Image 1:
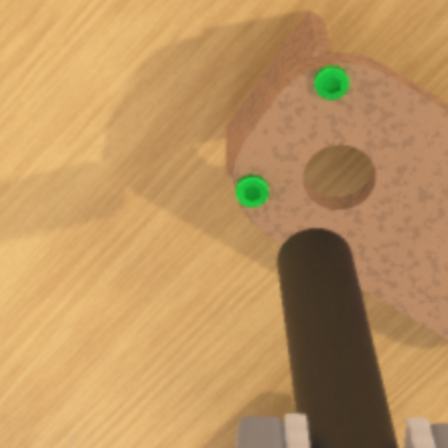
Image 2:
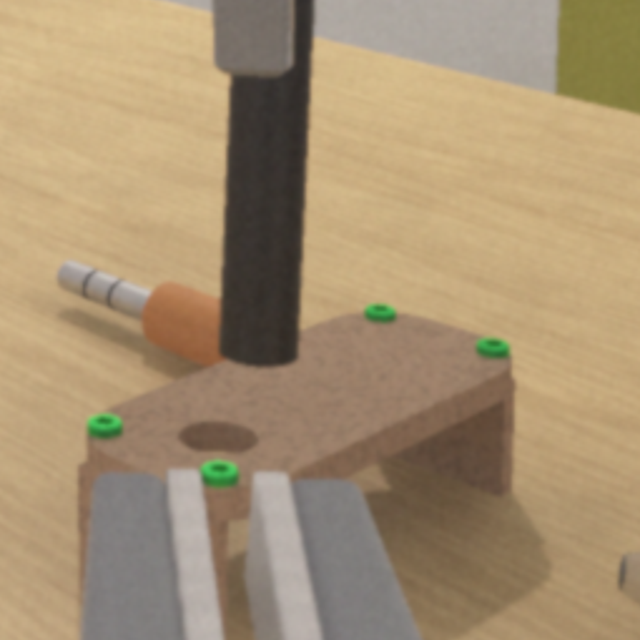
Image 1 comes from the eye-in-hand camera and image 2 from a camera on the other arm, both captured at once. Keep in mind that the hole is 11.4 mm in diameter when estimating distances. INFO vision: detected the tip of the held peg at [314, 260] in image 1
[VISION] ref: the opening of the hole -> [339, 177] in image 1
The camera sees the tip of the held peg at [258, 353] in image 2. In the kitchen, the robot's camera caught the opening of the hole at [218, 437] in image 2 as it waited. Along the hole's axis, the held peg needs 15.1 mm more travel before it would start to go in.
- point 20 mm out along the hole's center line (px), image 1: [351, 240]
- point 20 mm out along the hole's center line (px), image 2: [218, 304]
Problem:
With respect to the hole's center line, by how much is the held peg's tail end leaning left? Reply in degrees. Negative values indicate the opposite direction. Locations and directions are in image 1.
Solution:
-1.3
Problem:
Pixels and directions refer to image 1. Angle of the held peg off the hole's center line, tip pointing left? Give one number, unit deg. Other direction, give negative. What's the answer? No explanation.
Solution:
1.3
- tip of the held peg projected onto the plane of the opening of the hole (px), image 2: [257, 455]
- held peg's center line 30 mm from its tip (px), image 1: [338, 389]
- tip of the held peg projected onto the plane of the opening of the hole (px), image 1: [308, 212]
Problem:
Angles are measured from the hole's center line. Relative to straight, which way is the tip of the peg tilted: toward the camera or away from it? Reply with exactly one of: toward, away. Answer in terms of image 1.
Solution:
toward
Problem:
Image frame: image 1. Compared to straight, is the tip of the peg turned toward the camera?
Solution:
Yes
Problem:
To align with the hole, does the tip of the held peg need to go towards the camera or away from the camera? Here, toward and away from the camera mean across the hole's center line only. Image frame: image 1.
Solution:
towards
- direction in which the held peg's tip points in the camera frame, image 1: [0.00, -0.38, 0.93]
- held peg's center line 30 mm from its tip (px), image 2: [267, 143]
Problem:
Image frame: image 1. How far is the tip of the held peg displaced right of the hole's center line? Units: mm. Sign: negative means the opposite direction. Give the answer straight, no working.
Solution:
-5.7
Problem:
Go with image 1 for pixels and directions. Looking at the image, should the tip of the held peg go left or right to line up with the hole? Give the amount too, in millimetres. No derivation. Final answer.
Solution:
right, 5.7 mm
